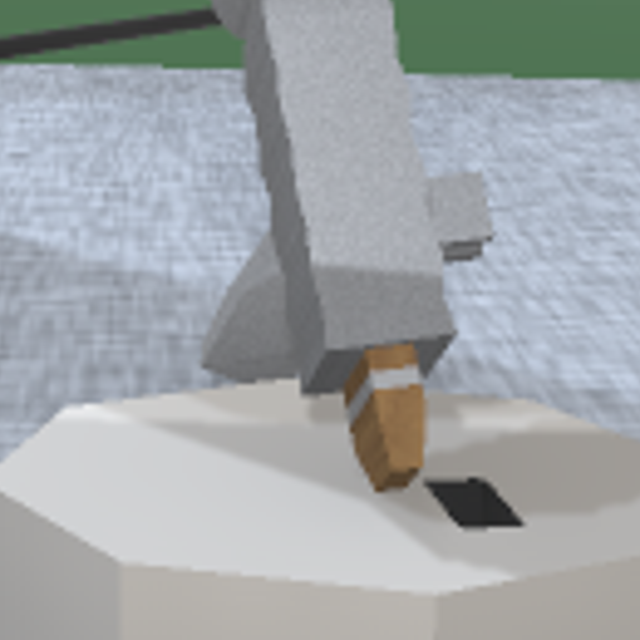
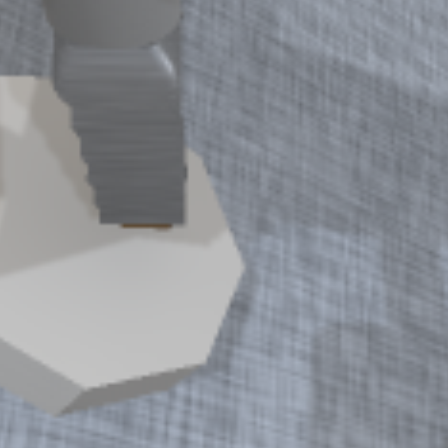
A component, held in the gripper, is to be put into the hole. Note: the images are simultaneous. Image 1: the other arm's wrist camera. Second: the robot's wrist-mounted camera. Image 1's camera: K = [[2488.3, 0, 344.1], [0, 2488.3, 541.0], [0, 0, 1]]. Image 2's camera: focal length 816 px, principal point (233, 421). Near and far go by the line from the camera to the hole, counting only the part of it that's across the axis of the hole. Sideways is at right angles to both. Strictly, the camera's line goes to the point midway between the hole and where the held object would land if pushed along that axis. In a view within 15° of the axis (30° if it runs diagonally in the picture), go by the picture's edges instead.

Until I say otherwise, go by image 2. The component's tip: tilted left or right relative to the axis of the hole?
right
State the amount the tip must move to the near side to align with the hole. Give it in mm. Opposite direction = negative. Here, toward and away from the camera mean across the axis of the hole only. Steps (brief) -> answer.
Image 2: tip at (148, 221), hole at (140, 197)
Image 1: tip at (398, 479), hole at (472, 502)
Let g be the gap along the axis, d the offset away from image 2's camera, and s the offset to the right in image 2
s ≈ 3.9 mm
In image 2 it looks -2.5 mm out along the axis: 0.67 g + 0.74 d - 0.01 s = -2.5
In image 1 it looks 1.6 mm out along the axis: 0.96 g - 0.09 d - 0.28 s = 1.6
Solving: g = 2.3 mm, d = -5.4 mm
Answer: -5.4
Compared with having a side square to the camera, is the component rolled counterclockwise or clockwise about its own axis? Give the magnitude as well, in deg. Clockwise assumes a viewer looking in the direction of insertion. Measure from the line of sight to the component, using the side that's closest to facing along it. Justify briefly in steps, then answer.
Across its tip, its midline runs from (126, 221) to (170, 222)
Square to the camera, that would run from (126, 225) to (169, 218)
So it's rolled about 10° clockwise
Answer: clockwise, 10°
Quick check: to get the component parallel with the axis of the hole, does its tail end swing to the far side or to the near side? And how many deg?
far side, 23°
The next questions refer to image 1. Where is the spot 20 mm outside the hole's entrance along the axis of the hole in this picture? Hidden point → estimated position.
(486, 271)
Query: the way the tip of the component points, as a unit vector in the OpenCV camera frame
[0.18, 0.97, -0.17]
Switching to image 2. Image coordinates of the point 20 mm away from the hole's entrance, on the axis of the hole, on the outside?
(192, 135)
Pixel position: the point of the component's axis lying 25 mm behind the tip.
(135, 146)
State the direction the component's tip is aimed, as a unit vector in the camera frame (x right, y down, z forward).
[-0.02, 0.23, 0.97]
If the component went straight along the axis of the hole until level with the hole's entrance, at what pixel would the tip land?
(142, 228)
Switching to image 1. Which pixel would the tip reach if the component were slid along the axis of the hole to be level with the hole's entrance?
(397, 506)
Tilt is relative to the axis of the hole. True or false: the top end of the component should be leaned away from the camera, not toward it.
False
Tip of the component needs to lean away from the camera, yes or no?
Yes
